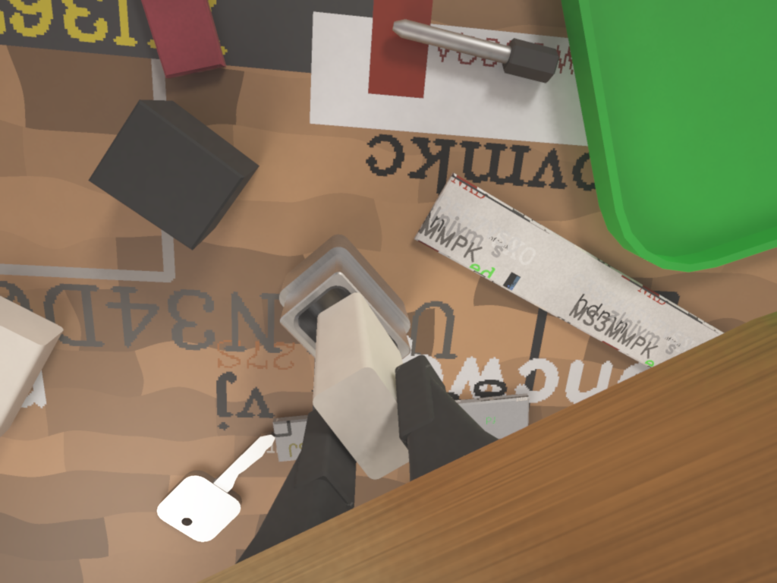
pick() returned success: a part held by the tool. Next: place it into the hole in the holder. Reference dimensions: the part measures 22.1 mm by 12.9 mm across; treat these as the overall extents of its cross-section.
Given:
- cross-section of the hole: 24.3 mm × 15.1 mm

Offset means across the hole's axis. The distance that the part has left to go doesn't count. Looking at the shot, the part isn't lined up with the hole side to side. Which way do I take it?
Left
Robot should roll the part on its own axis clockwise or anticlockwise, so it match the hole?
anticlockwise
